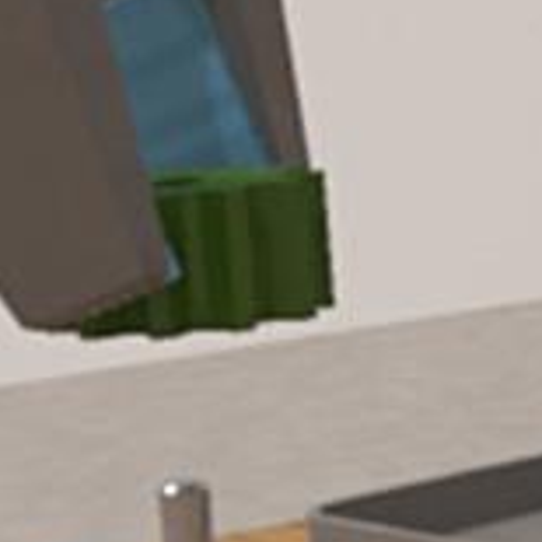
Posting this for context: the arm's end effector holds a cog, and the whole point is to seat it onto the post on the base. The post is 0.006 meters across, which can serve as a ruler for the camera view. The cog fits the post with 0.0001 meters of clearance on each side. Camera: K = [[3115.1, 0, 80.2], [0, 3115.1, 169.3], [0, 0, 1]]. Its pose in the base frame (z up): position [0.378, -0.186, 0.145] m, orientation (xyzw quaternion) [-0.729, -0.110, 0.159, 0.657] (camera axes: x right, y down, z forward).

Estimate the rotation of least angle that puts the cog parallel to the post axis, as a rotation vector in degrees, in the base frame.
[0, 0, 0]

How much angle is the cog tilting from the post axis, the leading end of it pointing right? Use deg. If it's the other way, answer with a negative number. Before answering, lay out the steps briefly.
Leading end at (189, 317)
10 mm back along its center line: (182, 230)
If it were straight, that would be at (182, 230)
The difference has a component of 0.0 px left
At about 8.81 px/mm, that's 0.0 / 8.81 = 0.0 mm
Its back end leans asin(0.0 / 10) = 0° that way
=> 0

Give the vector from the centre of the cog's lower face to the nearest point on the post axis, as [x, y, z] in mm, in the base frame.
[-2.6, 0.3, 0.0]

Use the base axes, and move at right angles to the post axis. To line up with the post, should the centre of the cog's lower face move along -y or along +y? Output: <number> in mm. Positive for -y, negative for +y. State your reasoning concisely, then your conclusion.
Move right ≈ -2.3 mm, along [0.94, 0.35, 0.00]
Move farther from the camera ≈ 1.2 mm, along [-0.35, 0.94, 0.00]
y: -2.3 × 0.35 + 1.2 × 0.94 = 0.3 mm
=> -0.3

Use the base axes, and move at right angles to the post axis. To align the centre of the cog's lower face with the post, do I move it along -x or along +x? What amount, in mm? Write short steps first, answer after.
Move right ≈ -2.3 mm, along [0.94, 0.35, 0.00]
Move farther from the camera ≈ 1.2 mm, along [-0.35, 0.94, 0.00]
x: -2.3 × 0.94 + 1.2 × -0.35 = -2.6 mm
=> 2.6 mm -x

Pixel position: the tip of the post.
(183, 481)

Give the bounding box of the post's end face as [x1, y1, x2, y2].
[162, 477, 203, 485]

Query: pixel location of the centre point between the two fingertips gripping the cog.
(183, 280)

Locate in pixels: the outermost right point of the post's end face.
(203, 479)

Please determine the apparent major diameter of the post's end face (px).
41

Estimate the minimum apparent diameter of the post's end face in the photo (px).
8

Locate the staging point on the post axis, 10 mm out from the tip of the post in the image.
(175, 395)

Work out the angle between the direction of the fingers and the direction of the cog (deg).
20

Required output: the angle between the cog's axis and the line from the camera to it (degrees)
82

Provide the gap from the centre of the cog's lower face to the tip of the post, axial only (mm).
19.0

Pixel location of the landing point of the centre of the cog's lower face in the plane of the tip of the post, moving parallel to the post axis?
(203, 481)
